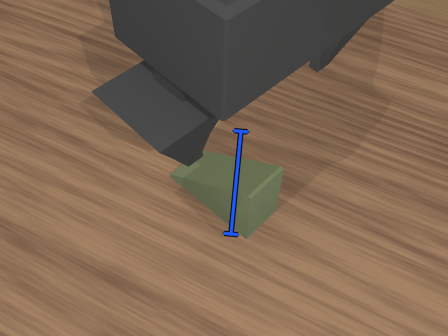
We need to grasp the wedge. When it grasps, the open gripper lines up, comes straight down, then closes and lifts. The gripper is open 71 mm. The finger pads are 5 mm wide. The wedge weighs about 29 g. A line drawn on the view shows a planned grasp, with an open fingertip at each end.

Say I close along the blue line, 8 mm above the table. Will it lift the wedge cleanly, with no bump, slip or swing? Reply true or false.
true
